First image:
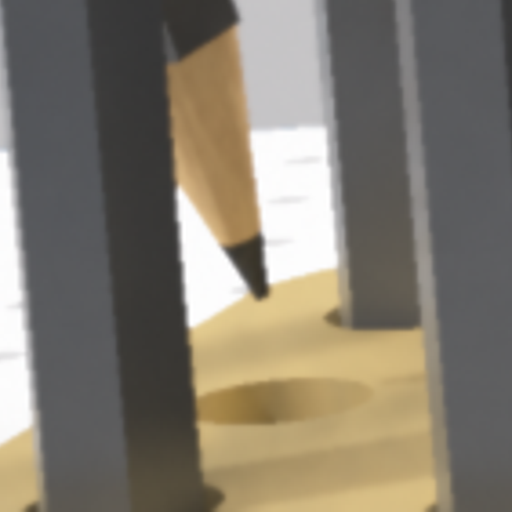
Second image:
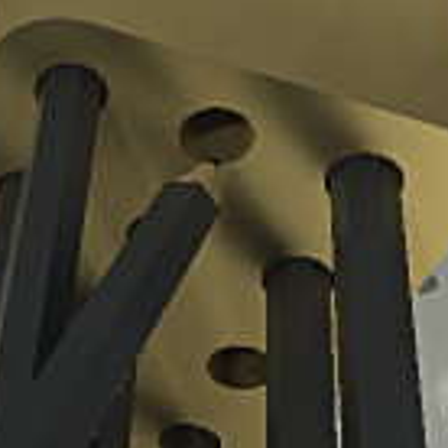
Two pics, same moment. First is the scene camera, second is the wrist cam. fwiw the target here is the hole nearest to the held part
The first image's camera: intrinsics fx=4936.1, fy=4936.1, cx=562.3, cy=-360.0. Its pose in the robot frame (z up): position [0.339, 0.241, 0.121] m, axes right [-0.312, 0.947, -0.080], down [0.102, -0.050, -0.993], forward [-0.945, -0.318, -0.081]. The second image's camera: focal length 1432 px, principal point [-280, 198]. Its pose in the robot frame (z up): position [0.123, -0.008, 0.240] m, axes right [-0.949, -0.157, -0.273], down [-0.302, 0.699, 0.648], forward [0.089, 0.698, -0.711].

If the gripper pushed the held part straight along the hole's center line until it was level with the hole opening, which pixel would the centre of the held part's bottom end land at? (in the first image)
[272, 401]
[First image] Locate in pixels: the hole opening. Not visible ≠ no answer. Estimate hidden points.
[278, 401]
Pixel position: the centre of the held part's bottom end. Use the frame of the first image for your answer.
[262, 296]
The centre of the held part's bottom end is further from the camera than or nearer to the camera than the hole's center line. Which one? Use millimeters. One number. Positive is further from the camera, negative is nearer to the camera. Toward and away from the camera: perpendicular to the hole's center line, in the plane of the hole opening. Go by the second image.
-0.4
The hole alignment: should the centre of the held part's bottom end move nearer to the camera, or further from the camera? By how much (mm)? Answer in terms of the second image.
further, 0.4 mm
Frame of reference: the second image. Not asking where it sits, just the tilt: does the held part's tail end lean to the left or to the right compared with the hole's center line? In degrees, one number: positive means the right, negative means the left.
-12
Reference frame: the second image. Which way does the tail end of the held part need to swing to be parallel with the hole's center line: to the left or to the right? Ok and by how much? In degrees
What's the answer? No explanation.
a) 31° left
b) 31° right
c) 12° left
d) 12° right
d
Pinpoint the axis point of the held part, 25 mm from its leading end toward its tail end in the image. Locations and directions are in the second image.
[171, 232]
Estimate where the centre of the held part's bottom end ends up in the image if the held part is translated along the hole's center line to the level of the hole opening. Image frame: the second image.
[216, 134]
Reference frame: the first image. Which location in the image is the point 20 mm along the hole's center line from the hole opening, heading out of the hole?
[249, 68]
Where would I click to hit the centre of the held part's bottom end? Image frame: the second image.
[215, 160]
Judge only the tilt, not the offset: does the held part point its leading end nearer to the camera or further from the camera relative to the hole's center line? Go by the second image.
further
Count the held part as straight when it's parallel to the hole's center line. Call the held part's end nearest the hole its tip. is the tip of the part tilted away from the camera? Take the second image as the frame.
yes
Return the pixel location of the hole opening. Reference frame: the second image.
[216, 136]
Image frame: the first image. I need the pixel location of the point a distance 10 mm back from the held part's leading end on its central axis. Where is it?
[207, 148]
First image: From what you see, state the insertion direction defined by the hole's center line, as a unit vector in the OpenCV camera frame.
[0.08, 0.99, 0.08]
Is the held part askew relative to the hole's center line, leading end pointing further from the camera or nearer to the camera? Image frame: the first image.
further
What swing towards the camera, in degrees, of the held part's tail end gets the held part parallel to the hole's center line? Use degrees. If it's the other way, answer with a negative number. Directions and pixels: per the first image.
-12
